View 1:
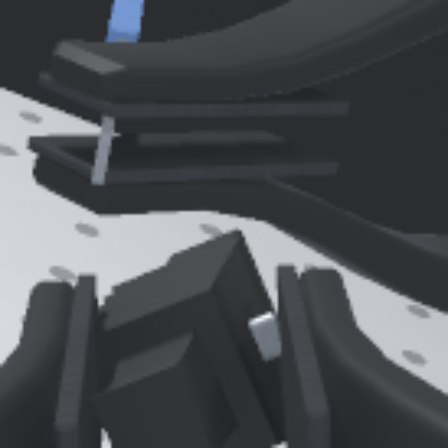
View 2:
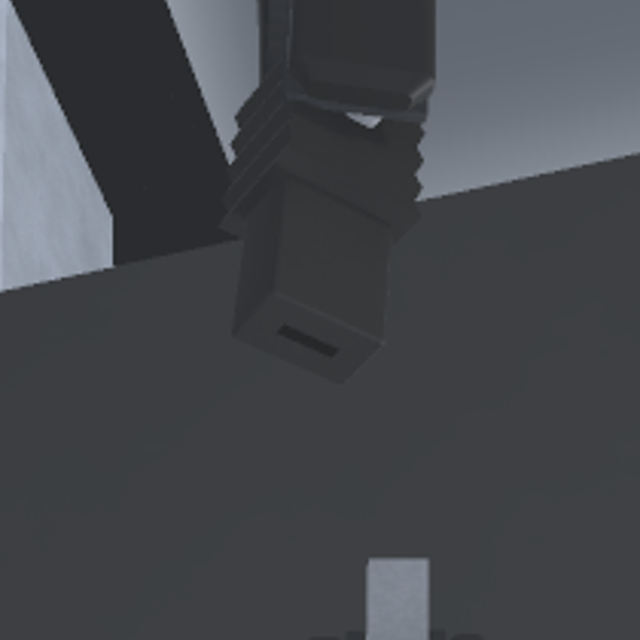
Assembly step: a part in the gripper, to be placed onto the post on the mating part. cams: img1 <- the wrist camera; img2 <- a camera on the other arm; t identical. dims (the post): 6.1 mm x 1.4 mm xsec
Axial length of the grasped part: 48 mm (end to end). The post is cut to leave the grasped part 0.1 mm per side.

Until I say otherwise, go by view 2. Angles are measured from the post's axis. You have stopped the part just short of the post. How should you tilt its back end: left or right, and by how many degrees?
Left, 2°
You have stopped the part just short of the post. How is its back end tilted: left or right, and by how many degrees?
Right, 2°
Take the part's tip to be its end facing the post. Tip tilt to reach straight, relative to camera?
9° away from the camera.
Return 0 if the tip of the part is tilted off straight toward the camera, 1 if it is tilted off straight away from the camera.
0
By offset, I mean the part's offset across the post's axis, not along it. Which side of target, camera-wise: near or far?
Near.
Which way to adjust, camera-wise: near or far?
Far.
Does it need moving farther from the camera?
Yes.
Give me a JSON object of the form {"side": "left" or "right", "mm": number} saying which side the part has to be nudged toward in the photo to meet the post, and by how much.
{"side": "right", "mm": 10}
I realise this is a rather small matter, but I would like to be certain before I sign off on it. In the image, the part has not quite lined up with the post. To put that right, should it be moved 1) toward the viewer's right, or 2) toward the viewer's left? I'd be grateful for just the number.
1
